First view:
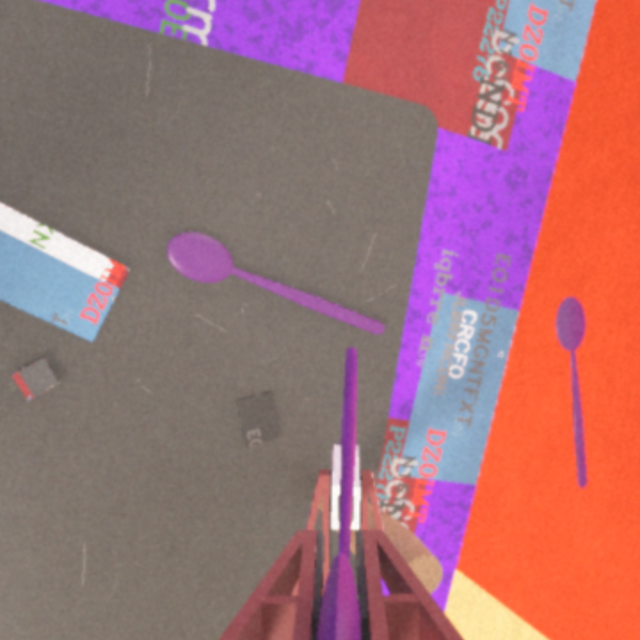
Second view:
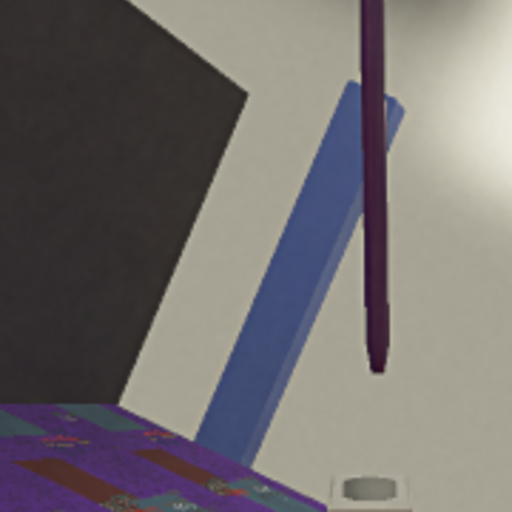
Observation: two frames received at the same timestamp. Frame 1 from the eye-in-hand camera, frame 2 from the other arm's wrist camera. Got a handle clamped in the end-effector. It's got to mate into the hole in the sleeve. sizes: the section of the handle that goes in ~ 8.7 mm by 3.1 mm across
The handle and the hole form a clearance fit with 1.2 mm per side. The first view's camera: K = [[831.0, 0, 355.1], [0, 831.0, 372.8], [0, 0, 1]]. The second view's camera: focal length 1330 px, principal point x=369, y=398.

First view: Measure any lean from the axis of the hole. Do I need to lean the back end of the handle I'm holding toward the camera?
Yes.

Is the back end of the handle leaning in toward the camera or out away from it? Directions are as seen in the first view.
away

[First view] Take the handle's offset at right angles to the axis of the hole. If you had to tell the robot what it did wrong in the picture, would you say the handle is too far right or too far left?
I'd say it's too far right.

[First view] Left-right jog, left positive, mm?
2 mm

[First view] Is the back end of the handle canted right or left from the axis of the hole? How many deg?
left, 1°

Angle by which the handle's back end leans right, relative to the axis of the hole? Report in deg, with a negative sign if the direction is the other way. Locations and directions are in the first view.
-1

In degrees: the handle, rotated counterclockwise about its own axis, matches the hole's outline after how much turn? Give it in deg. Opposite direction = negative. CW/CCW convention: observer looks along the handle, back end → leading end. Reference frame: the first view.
-1

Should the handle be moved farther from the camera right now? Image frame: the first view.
Yes

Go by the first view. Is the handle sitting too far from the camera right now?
No
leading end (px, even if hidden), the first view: x=351, y=357
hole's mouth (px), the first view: x=345, y=508
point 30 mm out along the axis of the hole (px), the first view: x=345, y=556
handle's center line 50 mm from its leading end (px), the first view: x=349, y=427
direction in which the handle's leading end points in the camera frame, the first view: [0.01, -0.33, 0.95]
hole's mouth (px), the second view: x=369, y=488
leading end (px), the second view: x=377, y=370
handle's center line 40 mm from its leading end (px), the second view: x=372, y=67
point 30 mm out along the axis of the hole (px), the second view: x=369, y=188
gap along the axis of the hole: 6 mm
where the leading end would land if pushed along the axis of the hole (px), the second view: x=377, y=410
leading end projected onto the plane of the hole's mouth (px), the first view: x=351, y=353
